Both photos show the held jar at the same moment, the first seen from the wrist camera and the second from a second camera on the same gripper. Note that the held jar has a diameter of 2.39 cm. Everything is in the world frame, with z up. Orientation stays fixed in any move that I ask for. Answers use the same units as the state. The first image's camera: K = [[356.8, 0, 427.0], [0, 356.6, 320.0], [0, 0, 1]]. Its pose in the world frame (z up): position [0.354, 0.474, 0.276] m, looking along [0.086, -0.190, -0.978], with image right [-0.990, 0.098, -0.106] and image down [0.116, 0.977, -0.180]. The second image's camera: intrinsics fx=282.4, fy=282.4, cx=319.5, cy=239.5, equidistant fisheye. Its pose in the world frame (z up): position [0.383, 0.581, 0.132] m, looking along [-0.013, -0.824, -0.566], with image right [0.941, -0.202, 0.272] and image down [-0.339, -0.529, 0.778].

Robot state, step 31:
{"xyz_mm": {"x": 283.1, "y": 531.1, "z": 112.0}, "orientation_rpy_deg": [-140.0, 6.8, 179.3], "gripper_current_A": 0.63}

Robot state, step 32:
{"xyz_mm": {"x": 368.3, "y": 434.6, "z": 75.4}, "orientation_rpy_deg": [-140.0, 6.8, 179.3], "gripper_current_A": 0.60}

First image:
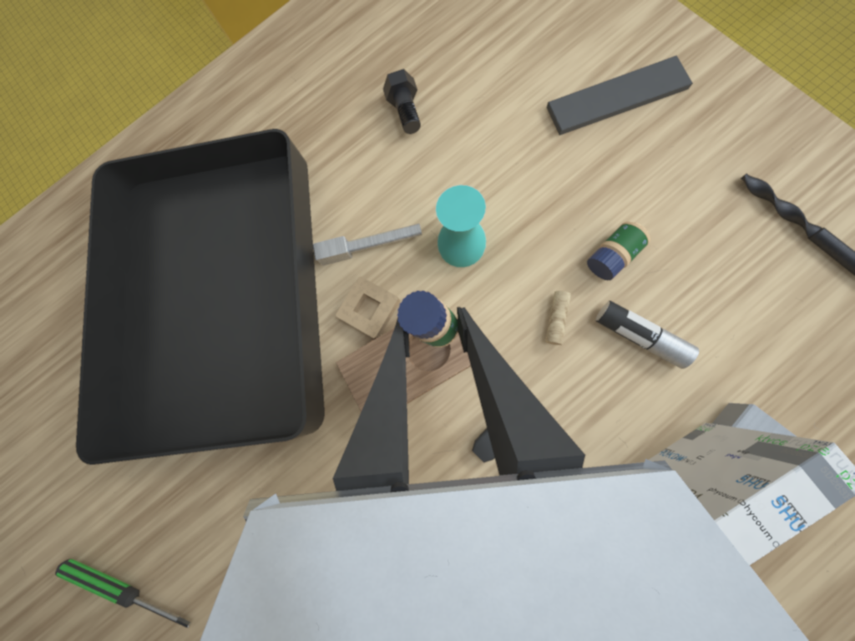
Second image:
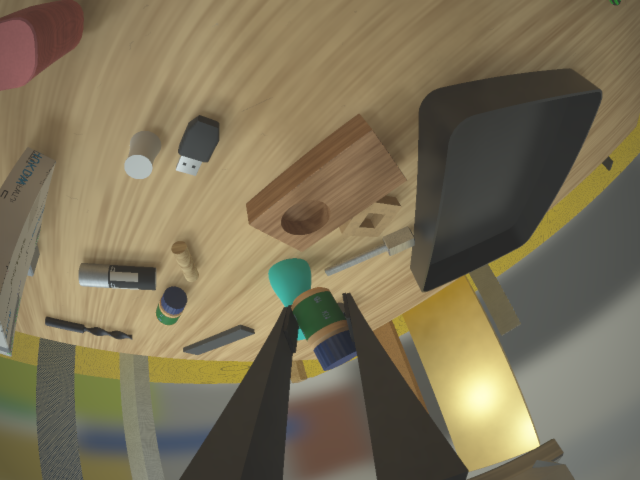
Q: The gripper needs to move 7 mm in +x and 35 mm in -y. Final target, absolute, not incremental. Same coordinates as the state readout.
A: {"x": 375.3, "y": 399.6, "z": 75.4}

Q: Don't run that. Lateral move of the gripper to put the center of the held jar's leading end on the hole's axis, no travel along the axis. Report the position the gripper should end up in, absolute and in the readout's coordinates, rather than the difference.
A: {"x": 380.8, "y": 440.8, "z": 75.4}
